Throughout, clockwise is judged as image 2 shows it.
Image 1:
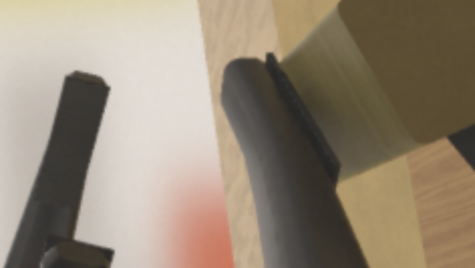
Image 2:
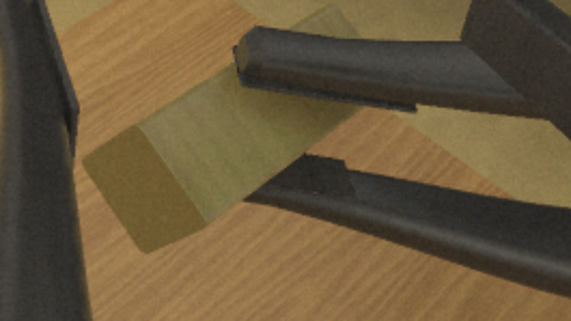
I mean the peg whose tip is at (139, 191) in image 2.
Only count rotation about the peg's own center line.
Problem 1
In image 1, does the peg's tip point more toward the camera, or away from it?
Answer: Away

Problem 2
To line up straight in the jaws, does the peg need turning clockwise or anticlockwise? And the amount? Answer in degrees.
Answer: 22.9 degrees anticlockwise

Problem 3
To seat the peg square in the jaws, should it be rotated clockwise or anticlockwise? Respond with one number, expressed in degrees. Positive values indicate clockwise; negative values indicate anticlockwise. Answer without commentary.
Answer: -22.9
